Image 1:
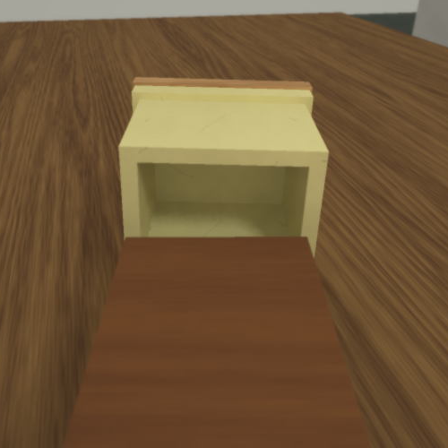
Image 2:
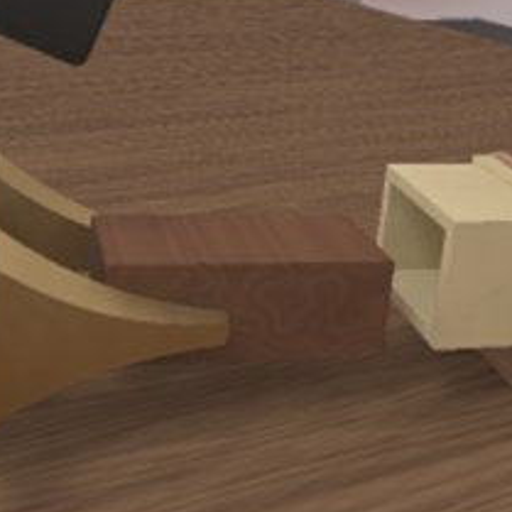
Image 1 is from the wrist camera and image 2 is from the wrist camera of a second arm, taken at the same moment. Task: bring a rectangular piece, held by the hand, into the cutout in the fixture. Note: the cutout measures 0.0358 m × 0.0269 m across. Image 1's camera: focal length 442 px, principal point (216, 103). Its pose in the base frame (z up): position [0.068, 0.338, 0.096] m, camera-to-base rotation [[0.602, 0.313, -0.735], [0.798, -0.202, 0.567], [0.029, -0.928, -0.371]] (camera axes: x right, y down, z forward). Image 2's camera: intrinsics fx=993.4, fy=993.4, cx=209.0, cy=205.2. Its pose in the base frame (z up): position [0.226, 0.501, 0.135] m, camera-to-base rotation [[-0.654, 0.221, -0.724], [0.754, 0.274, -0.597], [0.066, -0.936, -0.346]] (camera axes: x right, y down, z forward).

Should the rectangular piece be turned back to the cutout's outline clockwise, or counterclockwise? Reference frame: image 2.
clockwise
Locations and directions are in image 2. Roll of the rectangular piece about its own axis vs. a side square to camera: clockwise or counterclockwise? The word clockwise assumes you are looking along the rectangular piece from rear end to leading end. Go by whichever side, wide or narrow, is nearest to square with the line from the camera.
Clockwise
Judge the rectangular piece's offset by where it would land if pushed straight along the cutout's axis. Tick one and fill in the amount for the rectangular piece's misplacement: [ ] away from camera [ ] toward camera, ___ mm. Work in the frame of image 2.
Away from camera, 4 mm
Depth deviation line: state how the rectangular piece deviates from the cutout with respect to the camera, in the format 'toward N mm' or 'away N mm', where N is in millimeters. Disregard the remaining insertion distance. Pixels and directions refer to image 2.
away 4 mm
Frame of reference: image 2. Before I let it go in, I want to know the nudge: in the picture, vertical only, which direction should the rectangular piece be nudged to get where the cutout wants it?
Up
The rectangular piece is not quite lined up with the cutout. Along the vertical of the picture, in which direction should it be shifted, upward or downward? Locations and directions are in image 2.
Upward
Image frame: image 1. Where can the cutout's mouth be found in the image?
(221, 218)
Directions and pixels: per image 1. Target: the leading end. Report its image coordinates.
(216, 286)
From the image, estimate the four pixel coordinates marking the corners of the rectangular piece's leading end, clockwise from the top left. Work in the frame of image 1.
(130, 237), (302, 237), (294, 331), (138, 331)
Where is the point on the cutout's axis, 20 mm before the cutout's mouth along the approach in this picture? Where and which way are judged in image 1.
(222, 287)
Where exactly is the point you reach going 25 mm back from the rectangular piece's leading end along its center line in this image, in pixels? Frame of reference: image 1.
(216, 410)
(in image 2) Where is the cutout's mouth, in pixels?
(409, 251)
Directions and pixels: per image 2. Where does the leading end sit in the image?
(365, 281)
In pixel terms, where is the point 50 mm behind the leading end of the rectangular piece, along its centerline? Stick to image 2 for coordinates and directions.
(178, 285)
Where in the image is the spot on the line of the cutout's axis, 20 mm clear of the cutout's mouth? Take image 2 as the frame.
(337, 253)
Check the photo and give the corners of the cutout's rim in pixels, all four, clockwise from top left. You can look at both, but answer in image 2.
(390, 181), (446, 230), (430, 329), (378, 270)
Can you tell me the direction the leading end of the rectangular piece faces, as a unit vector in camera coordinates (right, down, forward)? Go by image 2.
[0.97, 0.00, 0.22]
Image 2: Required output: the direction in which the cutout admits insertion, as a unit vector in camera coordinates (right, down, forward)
[0.98, -0.01, 0.22]
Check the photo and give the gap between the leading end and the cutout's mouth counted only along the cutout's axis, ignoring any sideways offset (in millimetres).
11 mm
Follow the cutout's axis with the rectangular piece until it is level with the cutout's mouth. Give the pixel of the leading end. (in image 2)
(404, 280)
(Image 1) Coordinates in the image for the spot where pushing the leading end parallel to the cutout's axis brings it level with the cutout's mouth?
(216, 250)
